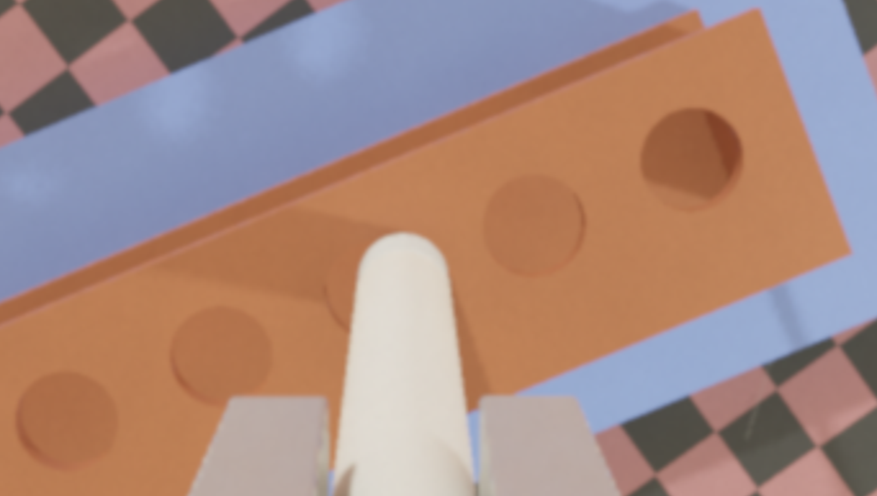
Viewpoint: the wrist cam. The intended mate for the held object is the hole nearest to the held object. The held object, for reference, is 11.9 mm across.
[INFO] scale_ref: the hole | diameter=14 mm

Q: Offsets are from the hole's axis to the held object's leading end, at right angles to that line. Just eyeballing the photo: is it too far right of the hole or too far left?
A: It's too far right.

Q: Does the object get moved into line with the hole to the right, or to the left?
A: left

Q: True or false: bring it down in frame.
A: True

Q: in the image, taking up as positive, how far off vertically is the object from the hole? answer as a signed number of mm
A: +2.1 mm

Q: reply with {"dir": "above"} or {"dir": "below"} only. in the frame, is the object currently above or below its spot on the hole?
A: {"dir": "above"}

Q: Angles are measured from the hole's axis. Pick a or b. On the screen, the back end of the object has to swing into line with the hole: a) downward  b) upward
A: b
